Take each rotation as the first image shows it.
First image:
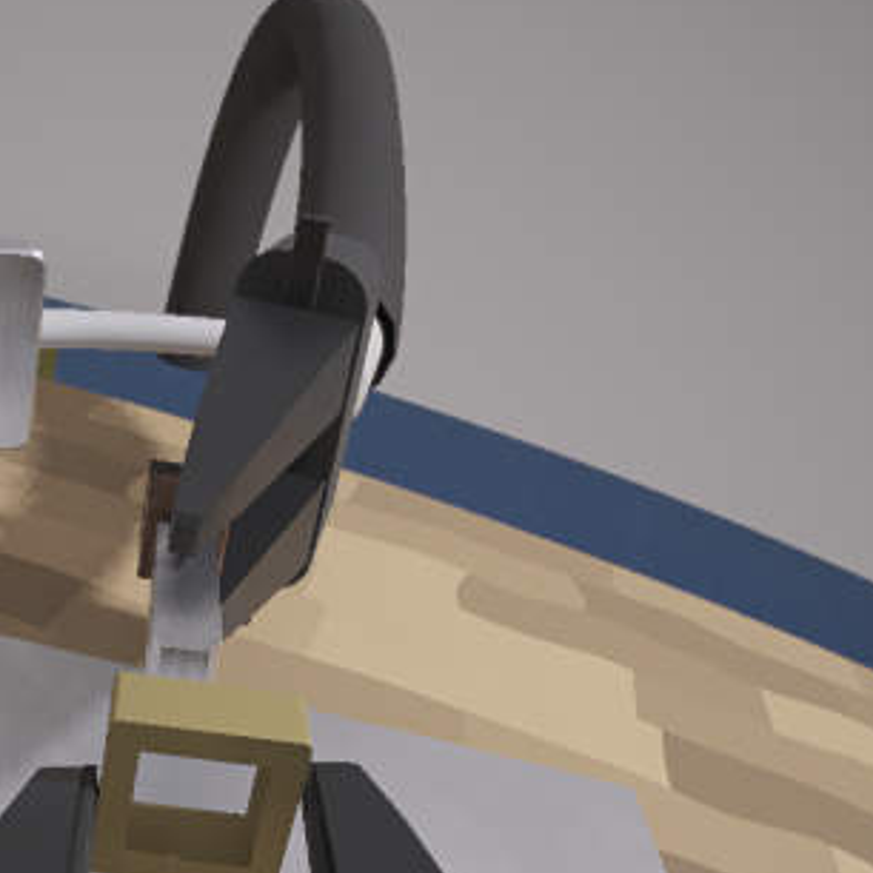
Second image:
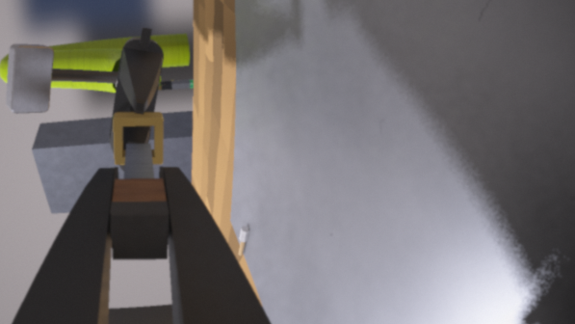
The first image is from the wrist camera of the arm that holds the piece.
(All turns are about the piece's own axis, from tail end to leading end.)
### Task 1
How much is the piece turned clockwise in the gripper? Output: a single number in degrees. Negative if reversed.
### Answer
+10
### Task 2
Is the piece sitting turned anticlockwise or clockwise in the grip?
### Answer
clockwise
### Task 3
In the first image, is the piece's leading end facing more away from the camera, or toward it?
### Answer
away
